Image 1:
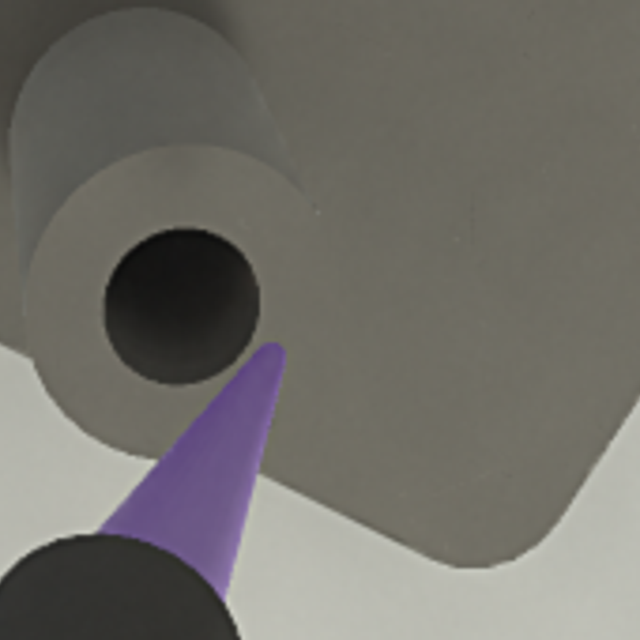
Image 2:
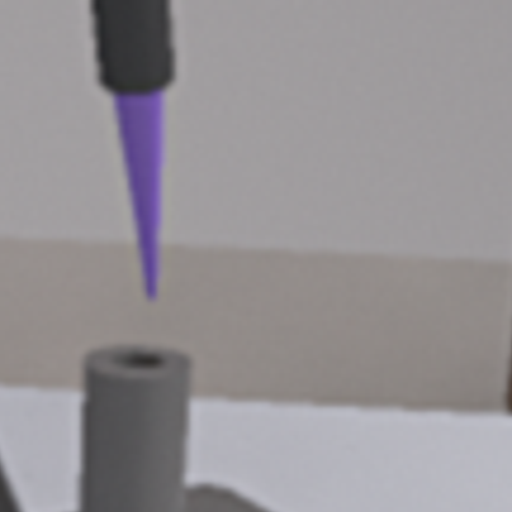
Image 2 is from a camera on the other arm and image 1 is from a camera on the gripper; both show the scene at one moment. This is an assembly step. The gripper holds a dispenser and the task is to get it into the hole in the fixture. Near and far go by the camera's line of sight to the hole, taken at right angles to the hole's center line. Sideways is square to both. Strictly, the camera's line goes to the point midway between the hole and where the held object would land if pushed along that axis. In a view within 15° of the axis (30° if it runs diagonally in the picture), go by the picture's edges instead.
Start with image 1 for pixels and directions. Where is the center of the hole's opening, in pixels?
(181, 307)
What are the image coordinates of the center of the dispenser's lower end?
(271, 356)
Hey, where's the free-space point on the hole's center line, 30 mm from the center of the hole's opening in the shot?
(216, 439)
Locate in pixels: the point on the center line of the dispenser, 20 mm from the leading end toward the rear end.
(213, 465)
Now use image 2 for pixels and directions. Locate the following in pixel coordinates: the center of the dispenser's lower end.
(151, 297)
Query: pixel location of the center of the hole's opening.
(137, 360)
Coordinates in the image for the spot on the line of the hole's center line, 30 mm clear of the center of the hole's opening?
(142, 220)
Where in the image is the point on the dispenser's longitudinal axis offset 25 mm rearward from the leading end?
(145, 190)
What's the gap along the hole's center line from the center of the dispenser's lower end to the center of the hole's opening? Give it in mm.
12.7 mm
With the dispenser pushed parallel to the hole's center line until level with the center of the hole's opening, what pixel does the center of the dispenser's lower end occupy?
(149, 354)
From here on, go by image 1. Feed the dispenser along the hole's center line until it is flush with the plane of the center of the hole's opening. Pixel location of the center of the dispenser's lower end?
(253, 305)
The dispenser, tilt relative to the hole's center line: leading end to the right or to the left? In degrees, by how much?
17° right
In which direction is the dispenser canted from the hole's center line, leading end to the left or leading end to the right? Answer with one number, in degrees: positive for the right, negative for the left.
+17
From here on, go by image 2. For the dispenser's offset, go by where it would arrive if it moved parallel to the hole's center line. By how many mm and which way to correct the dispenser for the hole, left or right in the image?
2.5 mm left
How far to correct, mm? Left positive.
2.5 mm
